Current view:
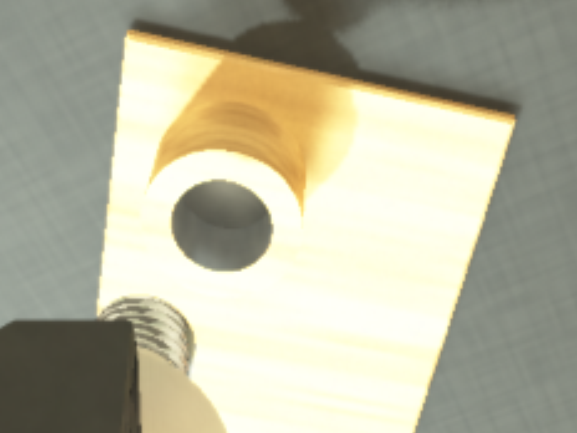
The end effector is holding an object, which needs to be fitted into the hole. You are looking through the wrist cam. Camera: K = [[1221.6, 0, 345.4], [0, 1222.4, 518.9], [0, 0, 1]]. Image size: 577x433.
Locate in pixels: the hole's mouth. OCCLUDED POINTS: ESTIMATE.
(221, 227)

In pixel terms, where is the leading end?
(144, 339)

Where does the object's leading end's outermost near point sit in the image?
(152, 294)

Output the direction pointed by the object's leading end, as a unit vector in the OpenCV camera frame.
[0.00, -0.60, 0.80]

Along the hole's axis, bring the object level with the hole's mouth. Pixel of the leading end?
(170, 226)

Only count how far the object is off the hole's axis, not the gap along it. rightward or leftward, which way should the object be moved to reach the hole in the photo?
rightward

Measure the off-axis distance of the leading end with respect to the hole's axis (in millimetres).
6.6 mm
